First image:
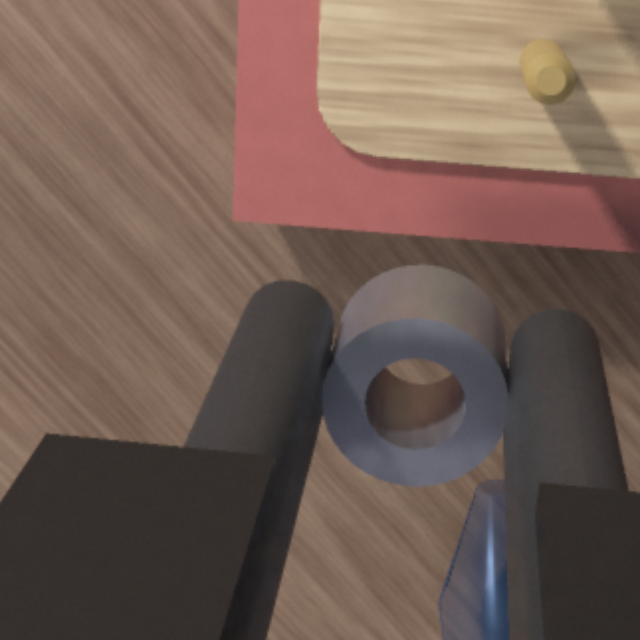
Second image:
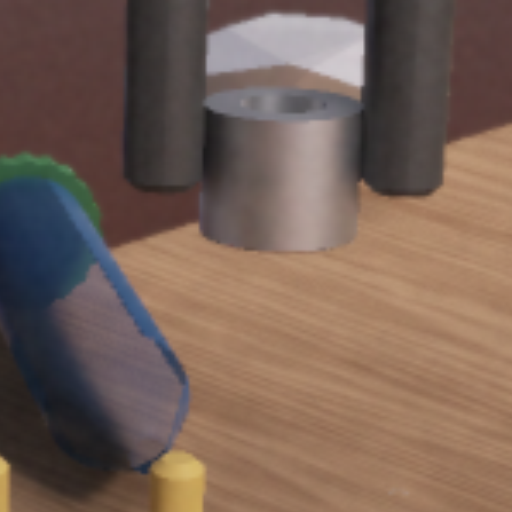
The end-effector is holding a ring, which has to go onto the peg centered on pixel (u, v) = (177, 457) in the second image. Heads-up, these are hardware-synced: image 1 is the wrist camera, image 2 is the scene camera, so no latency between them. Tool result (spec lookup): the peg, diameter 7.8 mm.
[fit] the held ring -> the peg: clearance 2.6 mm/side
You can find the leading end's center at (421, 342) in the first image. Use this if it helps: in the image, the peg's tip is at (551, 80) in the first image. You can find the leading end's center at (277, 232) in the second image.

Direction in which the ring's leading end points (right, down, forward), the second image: [-0.01, 0.94, 0.34]
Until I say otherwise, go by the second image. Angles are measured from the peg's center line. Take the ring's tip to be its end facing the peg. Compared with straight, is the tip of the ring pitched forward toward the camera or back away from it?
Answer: The tip is pitched forward toward the camera.
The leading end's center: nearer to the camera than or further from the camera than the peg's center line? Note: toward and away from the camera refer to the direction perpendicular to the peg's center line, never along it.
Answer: Further
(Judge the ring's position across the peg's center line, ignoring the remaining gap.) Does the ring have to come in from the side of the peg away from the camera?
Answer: Yes
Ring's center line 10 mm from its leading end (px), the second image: (280, 168)
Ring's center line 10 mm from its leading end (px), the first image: (418, 372)
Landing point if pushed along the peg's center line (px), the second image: (270, 365)
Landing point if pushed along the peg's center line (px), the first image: (426, 298)
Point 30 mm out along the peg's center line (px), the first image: (565, 111)
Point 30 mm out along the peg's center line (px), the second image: (185, 260)
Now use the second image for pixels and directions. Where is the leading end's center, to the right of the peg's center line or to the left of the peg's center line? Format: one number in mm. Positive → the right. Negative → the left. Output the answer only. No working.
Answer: 13.1
